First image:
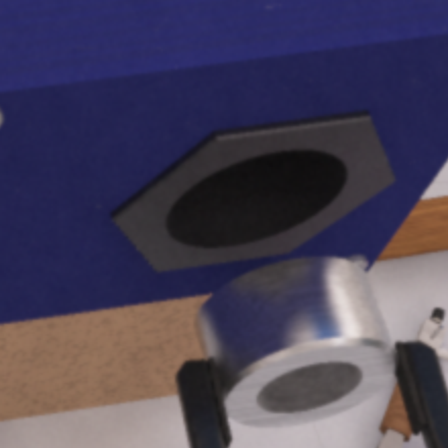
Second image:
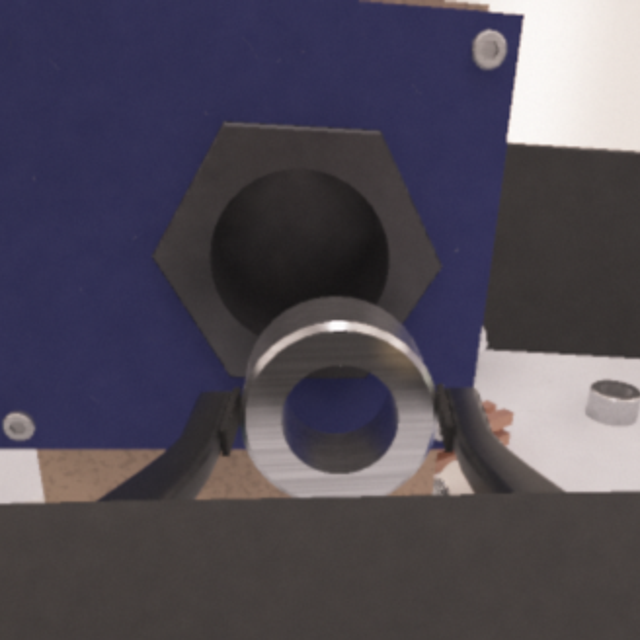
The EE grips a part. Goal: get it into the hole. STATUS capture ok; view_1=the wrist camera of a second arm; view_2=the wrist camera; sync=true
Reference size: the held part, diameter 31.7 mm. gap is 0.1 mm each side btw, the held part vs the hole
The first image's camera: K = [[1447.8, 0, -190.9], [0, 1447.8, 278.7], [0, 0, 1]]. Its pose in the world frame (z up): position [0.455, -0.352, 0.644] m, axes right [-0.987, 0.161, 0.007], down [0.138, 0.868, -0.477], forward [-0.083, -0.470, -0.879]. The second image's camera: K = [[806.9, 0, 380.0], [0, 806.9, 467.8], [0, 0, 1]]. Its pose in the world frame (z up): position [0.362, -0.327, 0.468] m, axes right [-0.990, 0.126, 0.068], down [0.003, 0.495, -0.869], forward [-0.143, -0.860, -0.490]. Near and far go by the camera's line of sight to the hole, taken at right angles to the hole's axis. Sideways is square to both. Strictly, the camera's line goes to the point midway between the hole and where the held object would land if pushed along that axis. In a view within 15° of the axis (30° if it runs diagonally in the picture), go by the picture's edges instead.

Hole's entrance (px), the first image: (255, 201)
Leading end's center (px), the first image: (280, 305)
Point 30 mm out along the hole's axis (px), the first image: (311, 353)
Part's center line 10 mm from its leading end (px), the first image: (296, 352)
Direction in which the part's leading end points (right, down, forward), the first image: [-0.12, -0.83, 0.54]
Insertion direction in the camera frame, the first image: [-0.16, -0.87, 0.47]
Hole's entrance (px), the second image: (300, 262)
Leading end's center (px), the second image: (336, 385)
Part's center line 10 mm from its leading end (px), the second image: (338, 405)
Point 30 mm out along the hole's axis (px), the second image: (309, 319)
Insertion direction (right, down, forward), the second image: [-0.13, -0.49, 0.86]
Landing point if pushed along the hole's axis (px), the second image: (331, 359)
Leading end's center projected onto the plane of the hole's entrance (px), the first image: (259, 248)
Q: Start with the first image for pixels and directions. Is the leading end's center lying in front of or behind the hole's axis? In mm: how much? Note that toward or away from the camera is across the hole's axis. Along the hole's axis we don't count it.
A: 19.2 mm behind
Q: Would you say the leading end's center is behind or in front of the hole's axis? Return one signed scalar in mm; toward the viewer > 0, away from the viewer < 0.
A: -19.2
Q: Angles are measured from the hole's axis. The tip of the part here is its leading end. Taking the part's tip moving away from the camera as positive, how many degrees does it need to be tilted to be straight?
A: -5.1°
